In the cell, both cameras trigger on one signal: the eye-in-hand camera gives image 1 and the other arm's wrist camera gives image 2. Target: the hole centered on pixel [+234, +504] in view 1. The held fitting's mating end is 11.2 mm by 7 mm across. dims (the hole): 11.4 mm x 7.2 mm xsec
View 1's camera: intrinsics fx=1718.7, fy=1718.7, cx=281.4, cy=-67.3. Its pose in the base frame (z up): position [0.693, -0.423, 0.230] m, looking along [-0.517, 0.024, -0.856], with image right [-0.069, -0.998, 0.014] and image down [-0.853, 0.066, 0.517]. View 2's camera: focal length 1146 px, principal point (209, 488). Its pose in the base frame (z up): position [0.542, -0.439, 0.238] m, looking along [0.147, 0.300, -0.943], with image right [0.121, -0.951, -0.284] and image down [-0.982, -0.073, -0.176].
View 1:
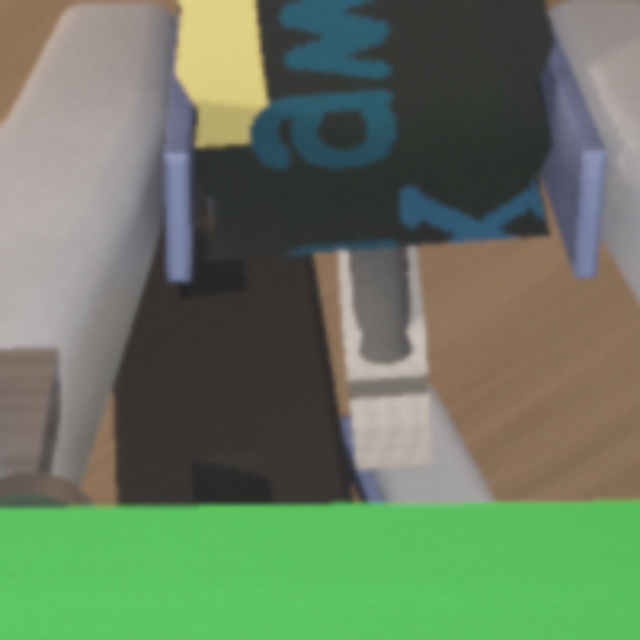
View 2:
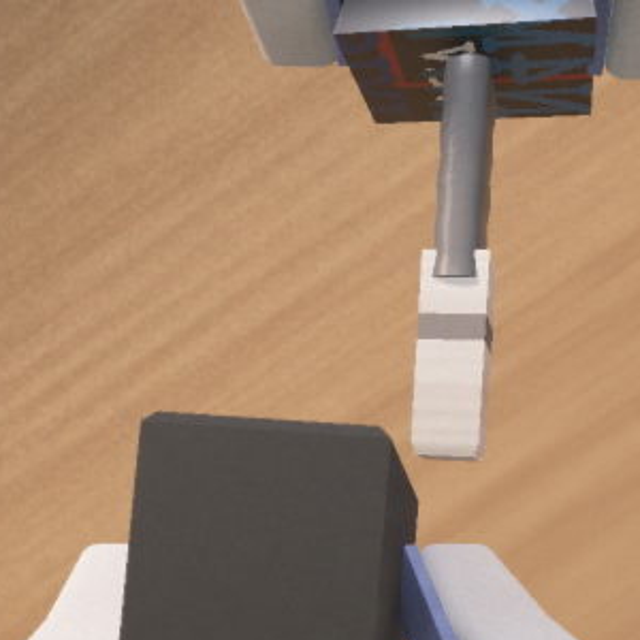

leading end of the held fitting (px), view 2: (448, 458)
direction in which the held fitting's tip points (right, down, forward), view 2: [-0.06, 1.00, -0.01]

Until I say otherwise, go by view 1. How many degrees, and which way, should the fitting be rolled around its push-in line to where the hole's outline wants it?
5° counterclockwise.

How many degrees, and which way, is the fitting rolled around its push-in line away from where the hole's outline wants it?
5° clockwise.
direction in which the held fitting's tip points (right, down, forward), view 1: [0.08, 0.77, 0.63]

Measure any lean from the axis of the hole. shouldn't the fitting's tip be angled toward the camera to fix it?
yes

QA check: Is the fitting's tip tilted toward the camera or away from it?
The tip is tilted 3° away from the camera.
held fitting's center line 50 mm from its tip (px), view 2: (475, 6)

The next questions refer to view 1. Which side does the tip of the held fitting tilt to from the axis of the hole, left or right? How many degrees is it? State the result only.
right, 1°

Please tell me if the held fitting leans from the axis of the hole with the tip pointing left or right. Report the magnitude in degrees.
right, 1°
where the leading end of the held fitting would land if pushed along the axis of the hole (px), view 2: (448, 464)
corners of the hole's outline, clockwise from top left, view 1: (191, 459), (266, 449), (279, 553), (199, 563)
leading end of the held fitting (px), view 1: (390, 423)
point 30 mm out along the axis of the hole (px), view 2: (323, 174)
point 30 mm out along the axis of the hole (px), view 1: (203, 284)
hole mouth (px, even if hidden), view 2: (298, 447)
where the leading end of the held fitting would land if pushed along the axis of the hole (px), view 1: (390, 427)

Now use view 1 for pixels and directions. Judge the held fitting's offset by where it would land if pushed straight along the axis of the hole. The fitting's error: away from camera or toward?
Away from the camera.

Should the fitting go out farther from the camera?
No
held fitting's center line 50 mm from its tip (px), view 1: (362, 45)

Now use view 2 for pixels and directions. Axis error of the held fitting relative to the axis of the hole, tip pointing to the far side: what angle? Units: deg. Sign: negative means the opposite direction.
3
